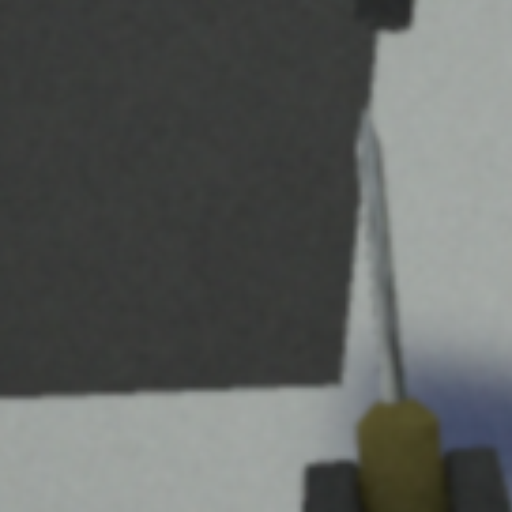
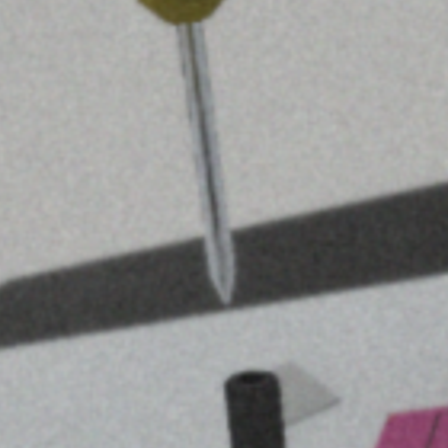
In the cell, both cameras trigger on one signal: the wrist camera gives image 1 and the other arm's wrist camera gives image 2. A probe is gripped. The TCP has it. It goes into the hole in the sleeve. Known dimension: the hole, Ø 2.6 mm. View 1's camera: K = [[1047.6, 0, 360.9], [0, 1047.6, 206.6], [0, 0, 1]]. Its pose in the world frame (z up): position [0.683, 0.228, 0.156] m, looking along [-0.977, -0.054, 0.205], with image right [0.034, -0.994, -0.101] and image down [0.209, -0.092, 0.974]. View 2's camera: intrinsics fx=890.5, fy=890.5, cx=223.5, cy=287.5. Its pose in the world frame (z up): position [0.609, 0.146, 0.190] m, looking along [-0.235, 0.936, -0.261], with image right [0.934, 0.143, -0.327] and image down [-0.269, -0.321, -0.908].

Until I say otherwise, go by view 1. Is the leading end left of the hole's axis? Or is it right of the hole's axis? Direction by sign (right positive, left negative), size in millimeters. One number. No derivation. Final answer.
-0.5
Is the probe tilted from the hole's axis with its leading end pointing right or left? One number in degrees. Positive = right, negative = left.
-12.9
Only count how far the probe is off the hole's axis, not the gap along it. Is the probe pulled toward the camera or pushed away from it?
pushed
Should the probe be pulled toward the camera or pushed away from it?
pulled
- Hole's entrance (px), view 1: (381, 27)
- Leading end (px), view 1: (365, 109)
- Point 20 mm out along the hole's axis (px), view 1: (353, 251)
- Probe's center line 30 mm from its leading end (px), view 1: (399, 443)
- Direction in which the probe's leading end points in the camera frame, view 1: [-0.10, -0.99, 0.03]
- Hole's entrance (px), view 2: (251, 378)
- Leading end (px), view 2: (226, 304)
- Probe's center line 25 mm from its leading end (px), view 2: (190, 33)
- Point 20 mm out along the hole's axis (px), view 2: (229, 167)
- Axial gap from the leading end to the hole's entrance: 7.3 mm
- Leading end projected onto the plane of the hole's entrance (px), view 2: (234, 377)
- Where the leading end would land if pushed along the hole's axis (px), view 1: (375, 29)
